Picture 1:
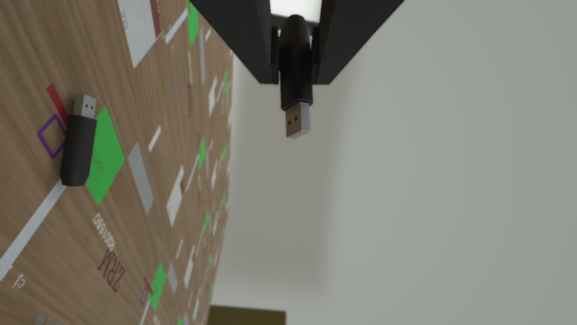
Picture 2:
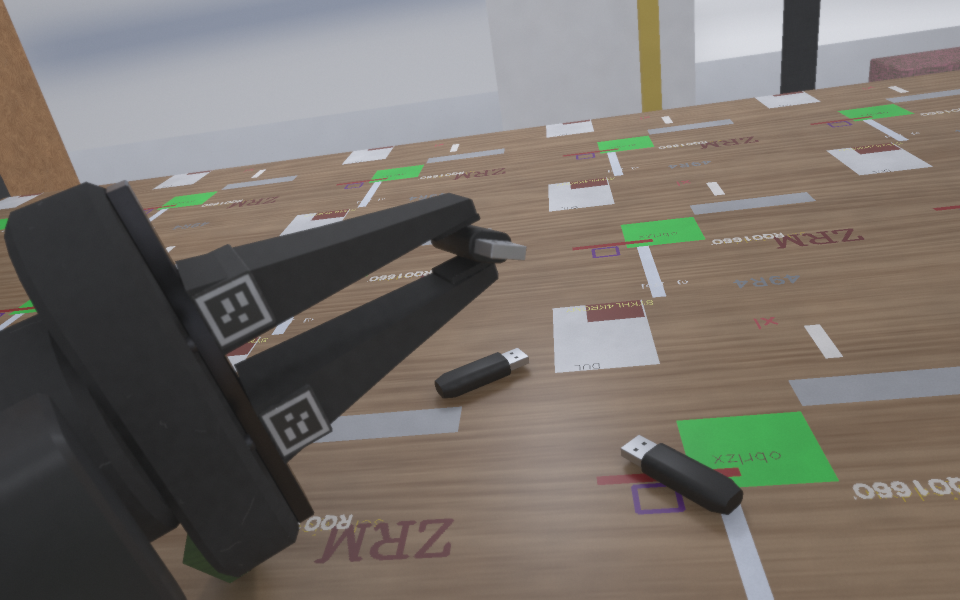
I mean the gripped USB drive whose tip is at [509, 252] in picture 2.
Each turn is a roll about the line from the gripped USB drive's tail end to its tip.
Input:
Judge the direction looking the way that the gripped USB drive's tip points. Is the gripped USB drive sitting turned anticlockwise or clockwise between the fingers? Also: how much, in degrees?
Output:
Anticlockwise, 30°
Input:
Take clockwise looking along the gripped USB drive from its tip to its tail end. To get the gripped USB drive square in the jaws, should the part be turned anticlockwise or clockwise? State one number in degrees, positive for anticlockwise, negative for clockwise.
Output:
30
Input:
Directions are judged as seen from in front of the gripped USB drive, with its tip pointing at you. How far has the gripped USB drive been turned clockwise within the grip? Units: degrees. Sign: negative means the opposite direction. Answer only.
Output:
30
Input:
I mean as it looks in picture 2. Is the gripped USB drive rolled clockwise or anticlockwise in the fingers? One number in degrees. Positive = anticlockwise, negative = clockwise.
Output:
-30
